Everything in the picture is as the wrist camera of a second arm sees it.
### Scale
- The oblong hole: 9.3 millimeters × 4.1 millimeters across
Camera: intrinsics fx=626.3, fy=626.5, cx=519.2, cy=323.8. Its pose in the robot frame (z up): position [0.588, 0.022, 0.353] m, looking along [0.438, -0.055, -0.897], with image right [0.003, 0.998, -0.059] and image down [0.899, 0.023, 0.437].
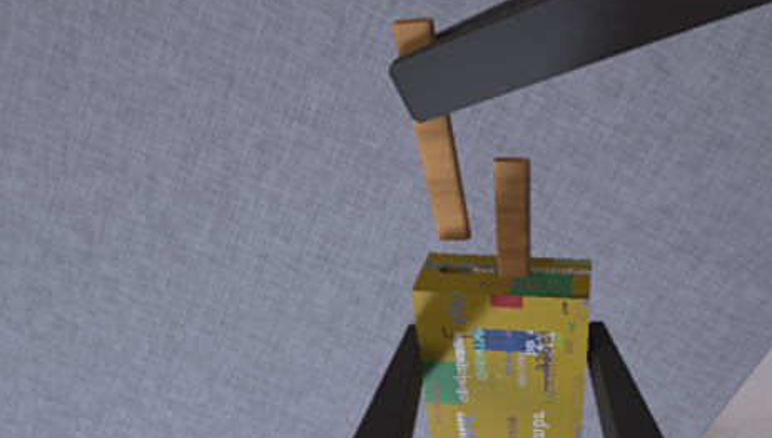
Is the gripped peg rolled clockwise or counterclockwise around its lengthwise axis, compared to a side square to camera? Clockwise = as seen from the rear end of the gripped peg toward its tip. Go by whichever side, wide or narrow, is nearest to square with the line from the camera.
clockwise
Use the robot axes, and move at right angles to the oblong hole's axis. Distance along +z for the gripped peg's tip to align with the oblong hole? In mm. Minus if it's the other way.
3.0
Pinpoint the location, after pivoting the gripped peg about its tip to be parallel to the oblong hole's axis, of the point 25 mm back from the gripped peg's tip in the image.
x=447, y=142
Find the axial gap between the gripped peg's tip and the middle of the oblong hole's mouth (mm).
7.9
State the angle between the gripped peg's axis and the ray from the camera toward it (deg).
58
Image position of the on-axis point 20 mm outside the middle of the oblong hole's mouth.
x=451, y=198
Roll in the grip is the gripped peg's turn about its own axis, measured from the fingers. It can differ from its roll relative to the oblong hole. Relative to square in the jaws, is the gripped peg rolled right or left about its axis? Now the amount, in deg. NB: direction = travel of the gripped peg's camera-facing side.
0°
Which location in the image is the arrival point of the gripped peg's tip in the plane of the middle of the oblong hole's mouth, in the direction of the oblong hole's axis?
x=457, y=263
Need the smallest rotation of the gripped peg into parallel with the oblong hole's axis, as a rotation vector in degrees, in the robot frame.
[-1, -6, -5]
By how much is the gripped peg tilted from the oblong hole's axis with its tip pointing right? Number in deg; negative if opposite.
6
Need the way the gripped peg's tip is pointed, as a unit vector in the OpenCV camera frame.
[0.10, 0.75, 0.65]
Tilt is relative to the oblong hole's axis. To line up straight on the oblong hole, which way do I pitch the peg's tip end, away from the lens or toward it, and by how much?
Toward the lens, 5°
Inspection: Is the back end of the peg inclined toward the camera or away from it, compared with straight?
The back end is inclined 5° toward the camera.
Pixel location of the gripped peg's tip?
x=455, y=237
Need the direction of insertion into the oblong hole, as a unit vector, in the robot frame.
[0.99, 0.00, -0.16]
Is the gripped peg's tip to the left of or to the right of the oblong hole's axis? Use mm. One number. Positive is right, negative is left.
0.1
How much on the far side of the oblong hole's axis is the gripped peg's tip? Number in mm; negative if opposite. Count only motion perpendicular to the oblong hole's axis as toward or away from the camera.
3.1
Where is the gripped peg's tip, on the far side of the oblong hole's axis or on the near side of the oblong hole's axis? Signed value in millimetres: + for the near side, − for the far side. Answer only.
-3.1
